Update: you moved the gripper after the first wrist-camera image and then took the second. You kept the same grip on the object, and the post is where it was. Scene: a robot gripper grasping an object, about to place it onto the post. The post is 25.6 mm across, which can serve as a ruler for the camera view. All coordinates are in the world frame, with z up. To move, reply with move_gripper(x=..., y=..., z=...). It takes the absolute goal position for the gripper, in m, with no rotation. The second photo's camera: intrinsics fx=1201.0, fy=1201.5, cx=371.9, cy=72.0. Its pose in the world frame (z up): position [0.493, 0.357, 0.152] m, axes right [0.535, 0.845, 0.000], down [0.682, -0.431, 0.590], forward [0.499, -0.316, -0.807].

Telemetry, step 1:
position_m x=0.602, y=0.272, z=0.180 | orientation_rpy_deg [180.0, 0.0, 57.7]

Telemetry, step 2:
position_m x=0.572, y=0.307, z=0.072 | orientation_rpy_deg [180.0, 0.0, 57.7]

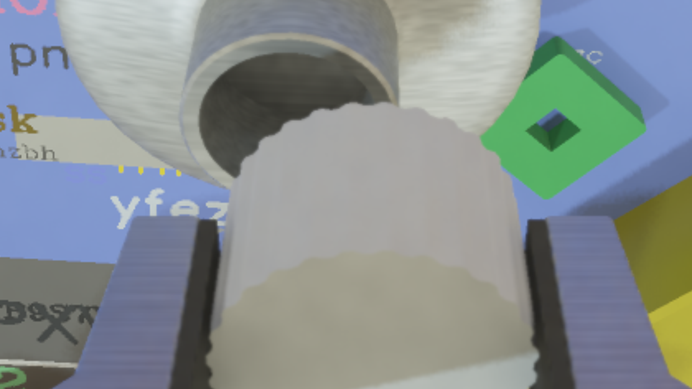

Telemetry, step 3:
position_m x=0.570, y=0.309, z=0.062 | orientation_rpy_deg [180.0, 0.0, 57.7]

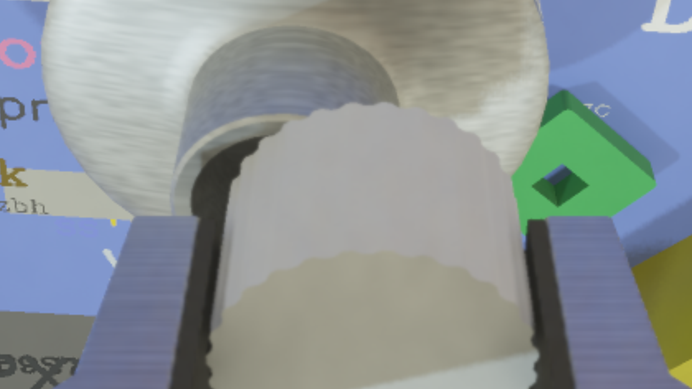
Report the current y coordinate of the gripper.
0.309
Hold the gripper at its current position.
move_gripper(x=0.570, y=0.309, z=0.062)
